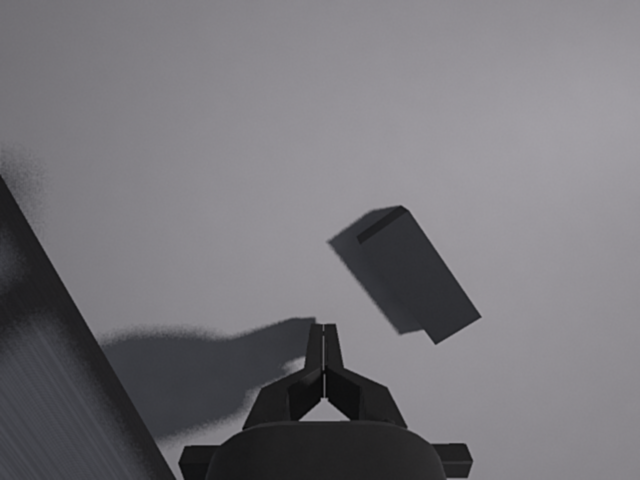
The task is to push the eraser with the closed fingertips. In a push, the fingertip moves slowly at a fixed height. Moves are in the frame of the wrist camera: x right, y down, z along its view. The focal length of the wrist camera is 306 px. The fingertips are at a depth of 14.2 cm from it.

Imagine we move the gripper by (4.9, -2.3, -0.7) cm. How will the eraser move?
It slides, and turns counterclockwise by about 35° (seen from above).

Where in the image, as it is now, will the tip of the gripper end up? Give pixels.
(433, 293)

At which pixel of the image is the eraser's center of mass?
(418, 276)
